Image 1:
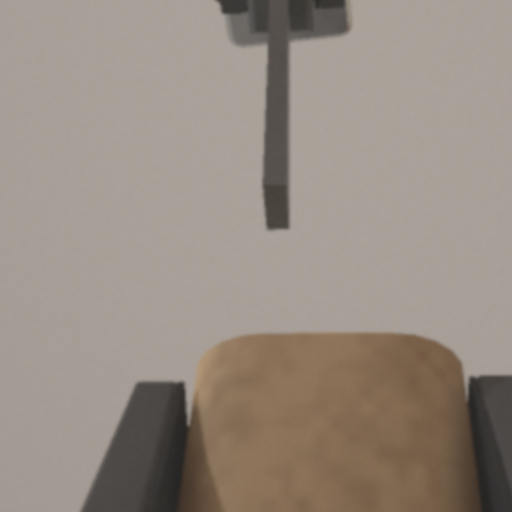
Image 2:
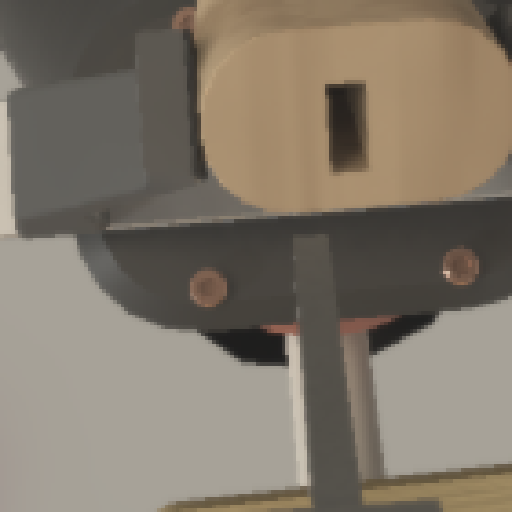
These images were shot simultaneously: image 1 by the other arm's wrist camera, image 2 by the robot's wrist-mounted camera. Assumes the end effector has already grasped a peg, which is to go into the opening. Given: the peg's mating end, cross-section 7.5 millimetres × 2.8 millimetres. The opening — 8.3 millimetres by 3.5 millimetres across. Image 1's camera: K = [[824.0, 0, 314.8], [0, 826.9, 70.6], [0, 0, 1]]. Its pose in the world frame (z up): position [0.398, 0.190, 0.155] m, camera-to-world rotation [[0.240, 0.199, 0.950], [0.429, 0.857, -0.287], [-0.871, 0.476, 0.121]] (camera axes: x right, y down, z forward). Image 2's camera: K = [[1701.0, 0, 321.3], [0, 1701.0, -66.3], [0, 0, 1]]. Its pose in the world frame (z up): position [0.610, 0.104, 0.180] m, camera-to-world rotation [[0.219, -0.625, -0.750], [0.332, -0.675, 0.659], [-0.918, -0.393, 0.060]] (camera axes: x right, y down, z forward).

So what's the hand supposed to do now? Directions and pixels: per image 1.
Swing the peg's rear end 2° to the right and 3° toward the viewer, pivoting on its tip. Move the peg 5.3 mm to the right and 5.7 mm away from the viewer. Then push it straight in.

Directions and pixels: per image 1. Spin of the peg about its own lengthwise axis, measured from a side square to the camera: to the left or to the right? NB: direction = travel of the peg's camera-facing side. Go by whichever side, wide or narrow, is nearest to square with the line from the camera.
Left
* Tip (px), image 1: (276, 207)
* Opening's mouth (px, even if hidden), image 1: (317, 373)
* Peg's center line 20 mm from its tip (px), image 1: (278, 101)
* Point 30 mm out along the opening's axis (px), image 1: (320, 166)
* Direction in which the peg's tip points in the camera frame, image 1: [0.02, 0.60, -0.80]
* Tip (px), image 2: (312, 280)
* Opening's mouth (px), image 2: (348, 127)
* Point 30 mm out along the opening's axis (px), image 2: (391, 268)
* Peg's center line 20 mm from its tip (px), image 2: (323, 393)
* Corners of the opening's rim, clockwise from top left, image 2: (325, 84), (366, 81), (370, 170), (330, 173)
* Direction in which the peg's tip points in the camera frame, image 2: [-0.04, -0.17, 0.98]
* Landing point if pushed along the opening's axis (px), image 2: (296, 197)
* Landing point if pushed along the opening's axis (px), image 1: (267, 340)

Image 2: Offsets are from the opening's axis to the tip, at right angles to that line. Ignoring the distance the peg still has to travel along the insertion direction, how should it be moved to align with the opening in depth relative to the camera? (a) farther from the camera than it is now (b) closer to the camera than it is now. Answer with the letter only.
b

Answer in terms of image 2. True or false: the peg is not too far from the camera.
False
